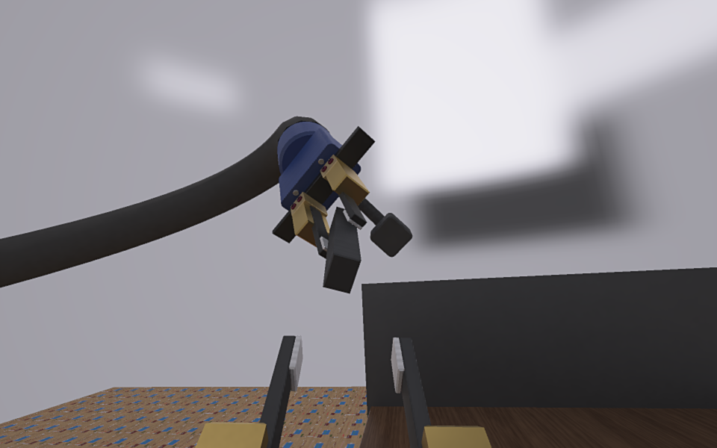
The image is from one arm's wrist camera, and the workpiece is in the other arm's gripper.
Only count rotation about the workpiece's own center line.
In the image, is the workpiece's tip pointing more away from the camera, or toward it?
Toward
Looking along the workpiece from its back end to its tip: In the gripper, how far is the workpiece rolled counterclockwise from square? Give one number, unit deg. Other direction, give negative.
-23
